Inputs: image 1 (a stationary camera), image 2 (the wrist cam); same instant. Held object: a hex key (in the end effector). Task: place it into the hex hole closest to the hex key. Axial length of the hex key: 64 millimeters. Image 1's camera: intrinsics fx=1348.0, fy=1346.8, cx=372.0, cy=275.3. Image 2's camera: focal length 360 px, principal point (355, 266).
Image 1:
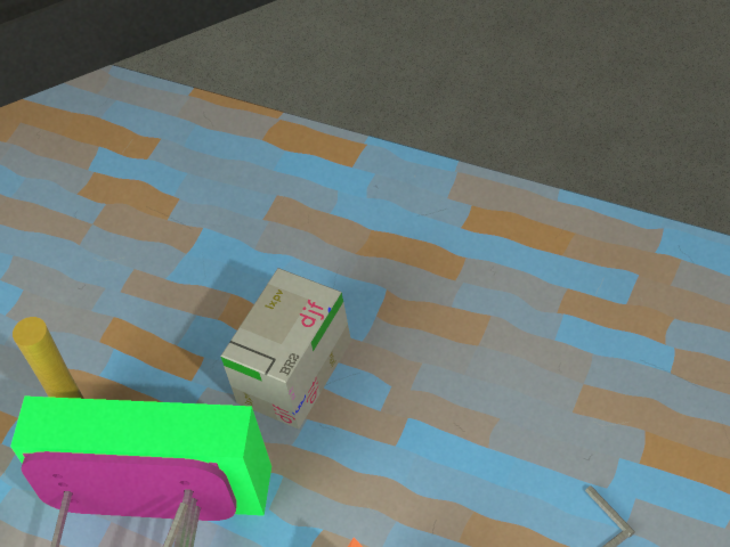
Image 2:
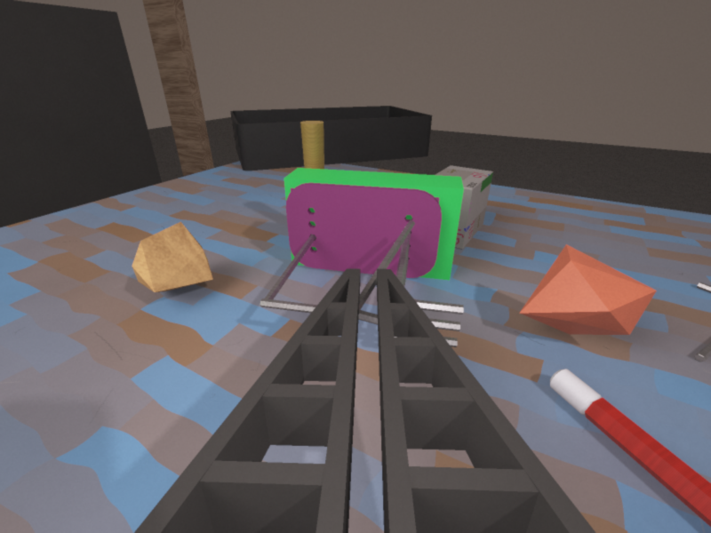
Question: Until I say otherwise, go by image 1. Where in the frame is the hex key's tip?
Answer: (184, 503)

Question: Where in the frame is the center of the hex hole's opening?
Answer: (184, 482)

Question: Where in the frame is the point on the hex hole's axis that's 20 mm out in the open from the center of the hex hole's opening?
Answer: (174, 534)

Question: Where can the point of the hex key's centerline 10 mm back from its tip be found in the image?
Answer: (173, 529)

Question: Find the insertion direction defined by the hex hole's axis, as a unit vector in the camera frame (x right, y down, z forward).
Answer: [0.10, -0.82, 0.56]

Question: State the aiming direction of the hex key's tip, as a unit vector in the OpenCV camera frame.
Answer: [0.31, -0.85, 0.42]

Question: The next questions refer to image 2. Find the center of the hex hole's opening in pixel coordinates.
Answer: (408, 218)

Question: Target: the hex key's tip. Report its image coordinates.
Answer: (411, 222)

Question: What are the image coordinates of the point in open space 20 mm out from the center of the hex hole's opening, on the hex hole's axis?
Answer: (405, 235)

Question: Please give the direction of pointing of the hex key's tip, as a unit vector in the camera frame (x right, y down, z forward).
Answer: [0.41, -0.54, 0.73]

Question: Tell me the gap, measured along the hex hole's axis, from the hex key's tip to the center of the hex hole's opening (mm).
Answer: 8.7

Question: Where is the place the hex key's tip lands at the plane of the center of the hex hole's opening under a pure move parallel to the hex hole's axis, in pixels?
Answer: (412, 215)

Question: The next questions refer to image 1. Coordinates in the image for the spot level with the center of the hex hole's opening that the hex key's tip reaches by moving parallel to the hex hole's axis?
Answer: (188, 481)

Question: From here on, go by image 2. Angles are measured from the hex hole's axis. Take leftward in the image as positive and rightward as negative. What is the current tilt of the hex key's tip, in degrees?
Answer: -13°

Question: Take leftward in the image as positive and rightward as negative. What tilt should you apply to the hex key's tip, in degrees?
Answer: 13°

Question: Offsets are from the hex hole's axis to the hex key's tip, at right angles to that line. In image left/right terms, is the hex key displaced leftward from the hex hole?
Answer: No

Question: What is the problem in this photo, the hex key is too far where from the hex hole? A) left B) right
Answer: B

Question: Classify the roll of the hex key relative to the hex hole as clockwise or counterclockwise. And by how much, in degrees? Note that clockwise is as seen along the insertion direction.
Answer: Can't tell exactly from this view: probably between 17 deg clockwise and 20 deg counterclockwise. I'd look again from closer, or from another side.

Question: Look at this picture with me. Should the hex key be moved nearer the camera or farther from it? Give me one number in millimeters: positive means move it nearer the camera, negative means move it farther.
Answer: -1.6 mm

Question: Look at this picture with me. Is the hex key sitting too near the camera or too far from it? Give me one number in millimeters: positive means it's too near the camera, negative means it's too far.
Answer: +1.6 mm

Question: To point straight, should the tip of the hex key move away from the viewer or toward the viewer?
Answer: away

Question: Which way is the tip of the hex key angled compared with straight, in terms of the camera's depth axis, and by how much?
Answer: Toward the camera, 8°

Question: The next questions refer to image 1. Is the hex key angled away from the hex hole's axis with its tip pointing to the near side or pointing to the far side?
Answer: near side

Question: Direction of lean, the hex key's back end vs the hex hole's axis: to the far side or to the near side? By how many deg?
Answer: 10 deg to the far side
